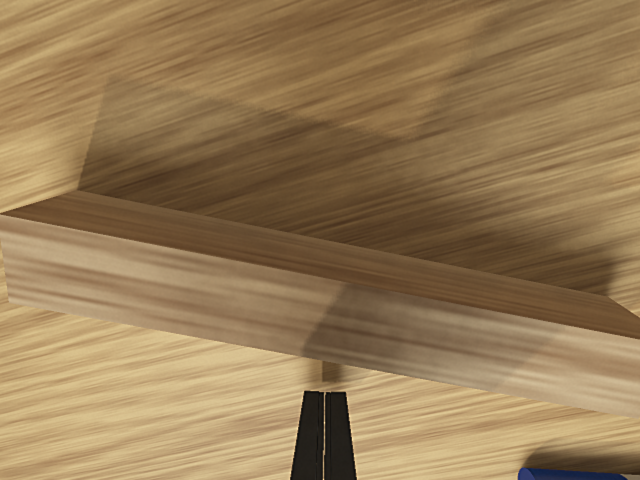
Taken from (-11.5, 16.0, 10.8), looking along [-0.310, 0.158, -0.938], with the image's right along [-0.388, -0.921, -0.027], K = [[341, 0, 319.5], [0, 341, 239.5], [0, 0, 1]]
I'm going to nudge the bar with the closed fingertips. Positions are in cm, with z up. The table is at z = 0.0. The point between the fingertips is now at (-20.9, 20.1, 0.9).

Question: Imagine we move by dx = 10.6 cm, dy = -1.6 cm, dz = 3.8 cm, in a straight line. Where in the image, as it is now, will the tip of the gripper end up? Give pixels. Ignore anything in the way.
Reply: (169, 109)

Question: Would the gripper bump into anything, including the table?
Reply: Yes
